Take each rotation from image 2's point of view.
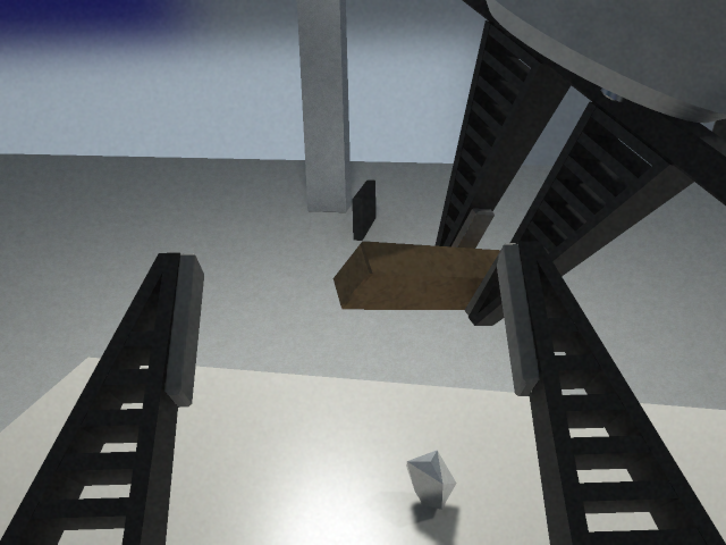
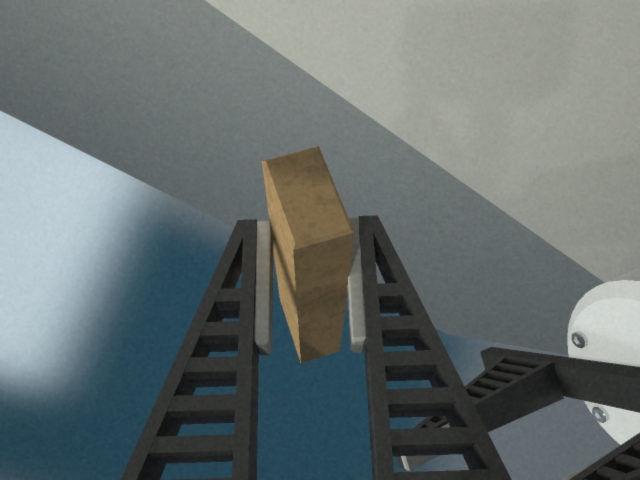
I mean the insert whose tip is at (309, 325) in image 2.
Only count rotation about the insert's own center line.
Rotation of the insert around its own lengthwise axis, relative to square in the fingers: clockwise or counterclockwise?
Counterclockwise
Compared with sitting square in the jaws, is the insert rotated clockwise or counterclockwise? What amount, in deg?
16.9° counterclockwise
